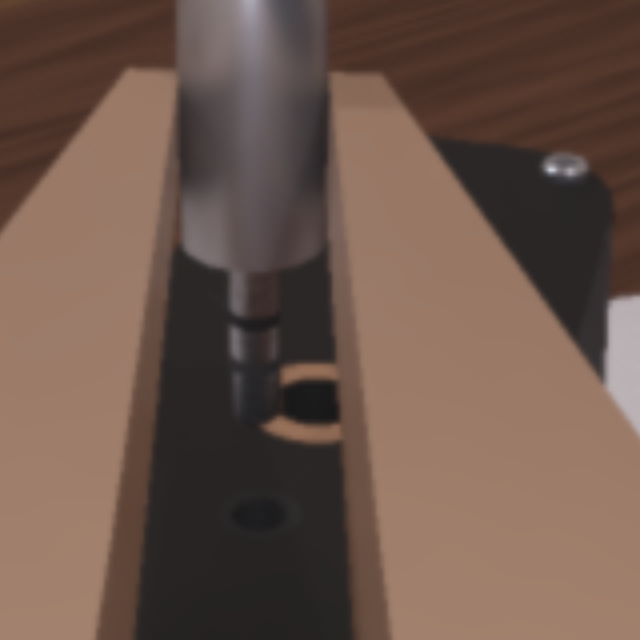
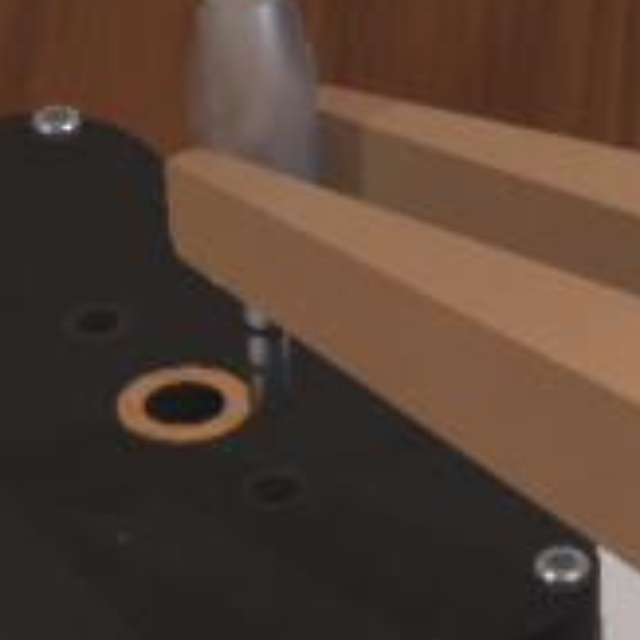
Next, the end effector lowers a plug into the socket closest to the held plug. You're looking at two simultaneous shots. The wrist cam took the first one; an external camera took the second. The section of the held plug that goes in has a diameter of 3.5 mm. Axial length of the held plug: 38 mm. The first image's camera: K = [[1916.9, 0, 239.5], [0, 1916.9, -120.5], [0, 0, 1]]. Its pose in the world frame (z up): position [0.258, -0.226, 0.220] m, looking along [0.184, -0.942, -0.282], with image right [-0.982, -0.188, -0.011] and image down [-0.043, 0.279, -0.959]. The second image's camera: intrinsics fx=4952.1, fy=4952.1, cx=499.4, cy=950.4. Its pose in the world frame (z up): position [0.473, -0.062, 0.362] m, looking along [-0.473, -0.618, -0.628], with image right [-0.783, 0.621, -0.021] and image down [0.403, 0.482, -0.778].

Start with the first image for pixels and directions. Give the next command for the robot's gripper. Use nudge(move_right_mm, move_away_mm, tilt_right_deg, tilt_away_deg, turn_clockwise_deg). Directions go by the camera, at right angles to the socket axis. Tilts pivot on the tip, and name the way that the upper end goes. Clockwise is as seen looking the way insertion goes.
nudge(0.2, 0.0, 0, 0, 0)
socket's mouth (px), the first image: (259, 514)
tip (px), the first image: (256, 416)
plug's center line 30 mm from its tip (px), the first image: (251, 16)
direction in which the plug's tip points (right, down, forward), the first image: [0.01, 0.96, 0.28]
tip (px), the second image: (270, 408)
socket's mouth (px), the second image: (276, 489)
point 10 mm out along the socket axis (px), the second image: (270, 386)
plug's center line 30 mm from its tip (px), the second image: (250, 79)
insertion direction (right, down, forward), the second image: [0.02, 0.78, 0.63]
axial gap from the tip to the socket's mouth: 8 mm
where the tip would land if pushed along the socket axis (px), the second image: (275, 490)
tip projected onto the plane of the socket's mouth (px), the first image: (257, 515)
